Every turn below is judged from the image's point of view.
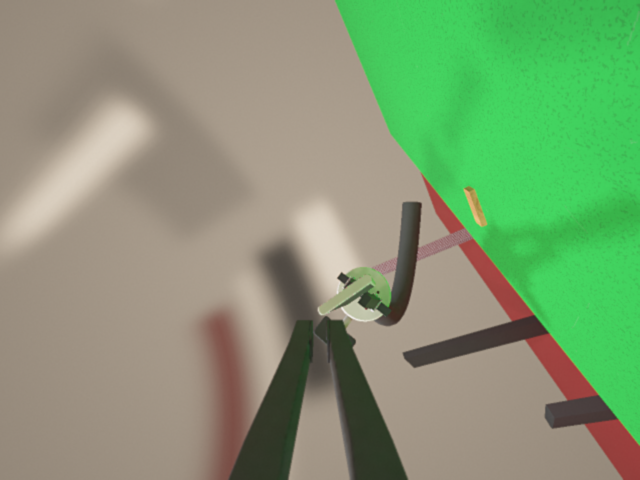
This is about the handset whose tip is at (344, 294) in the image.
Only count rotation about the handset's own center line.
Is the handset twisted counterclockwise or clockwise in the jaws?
Clockwise

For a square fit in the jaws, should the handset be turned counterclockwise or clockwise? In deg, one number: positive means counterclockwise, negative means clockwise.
+18
